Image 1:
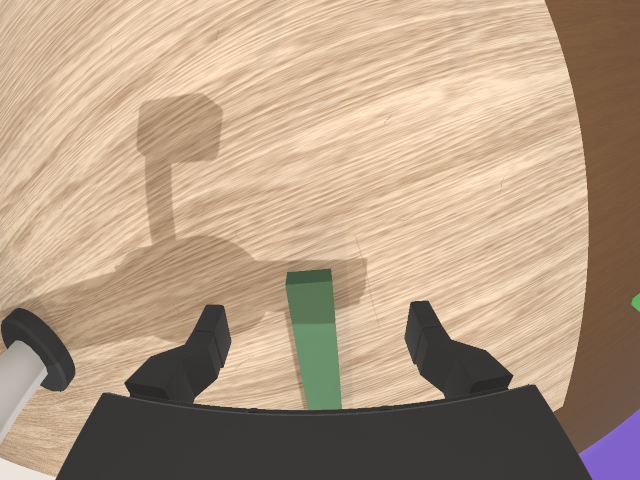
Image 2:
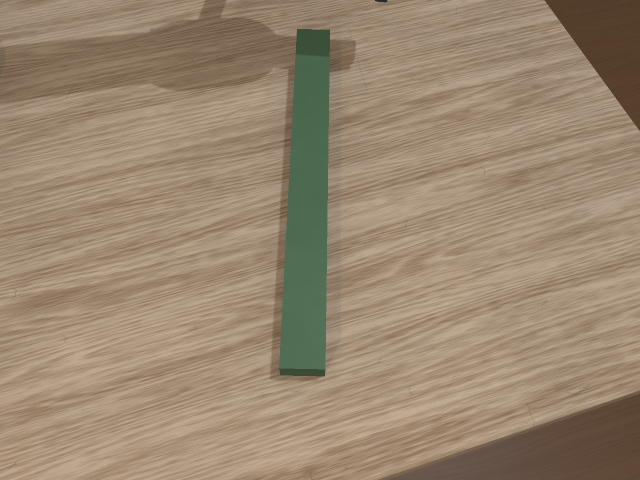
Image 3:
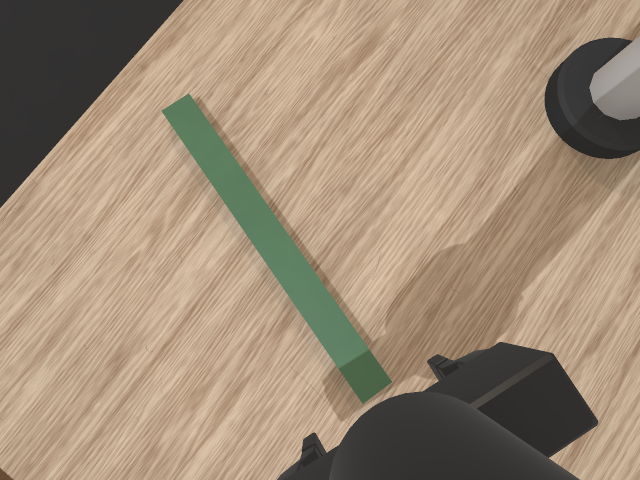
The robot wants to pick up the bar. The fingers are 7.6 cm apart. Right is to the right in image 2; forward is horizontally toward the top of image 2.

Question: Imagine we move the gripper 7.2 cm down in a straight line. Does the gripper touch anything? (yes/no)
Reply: yes
